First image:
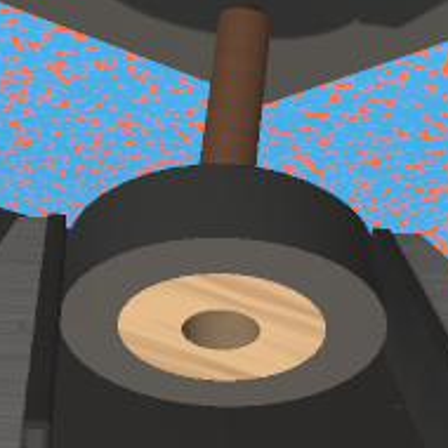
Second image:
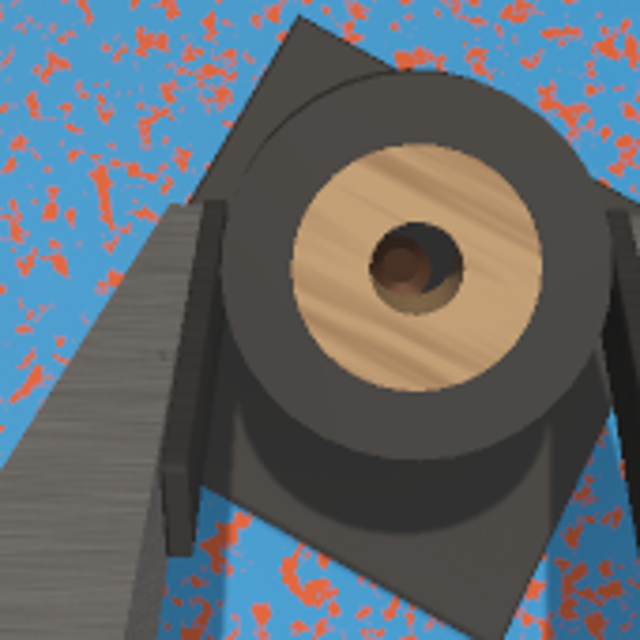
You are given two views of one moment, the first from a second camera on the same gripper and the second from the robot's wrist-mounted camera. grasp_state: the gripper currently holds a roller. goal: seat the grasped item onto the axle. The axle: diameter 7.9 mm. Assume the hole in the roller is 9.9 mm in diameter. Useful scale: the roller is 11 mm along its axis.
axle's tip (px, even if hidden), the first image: (223, 198)
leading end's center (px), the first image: (218, 253)
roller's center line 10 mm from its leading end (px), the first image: (220, 325)
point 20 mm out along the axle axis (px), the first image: (204, 355)
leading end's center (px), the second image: (410, 252)
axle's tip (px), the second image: (400, 265)
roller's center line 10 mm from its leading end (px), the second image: (416, 267)
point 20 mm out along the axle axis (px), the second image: (434, 229)
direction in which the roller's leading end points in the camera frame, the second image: [0.01, -0.10, 1.00]
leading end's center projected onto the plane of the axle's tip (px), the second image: (398, 264)
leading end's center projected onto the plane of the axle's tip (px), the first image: (224, 198)
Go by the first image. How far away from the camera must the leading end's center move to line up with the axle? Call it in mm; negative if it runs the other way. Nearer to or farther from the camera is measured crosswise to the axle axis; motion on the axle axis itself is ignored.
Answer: -0.1
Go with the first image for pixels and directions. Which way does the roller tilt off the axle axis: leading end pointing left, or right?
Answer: left
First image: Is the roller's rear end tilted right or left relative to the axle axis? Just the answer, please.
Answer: right
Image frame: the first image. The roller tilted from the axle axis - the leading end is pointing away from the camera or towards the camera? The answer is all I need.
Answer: away
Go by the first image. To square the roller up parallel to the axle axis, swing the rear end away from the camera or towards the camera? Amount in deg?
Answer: away, 20°
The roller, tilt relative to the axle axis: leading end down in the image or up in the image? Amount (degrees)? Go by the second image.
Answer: up, 20°
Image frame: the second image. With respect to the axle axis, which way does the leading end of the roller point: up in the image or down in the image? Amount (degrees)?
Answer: up, 20°
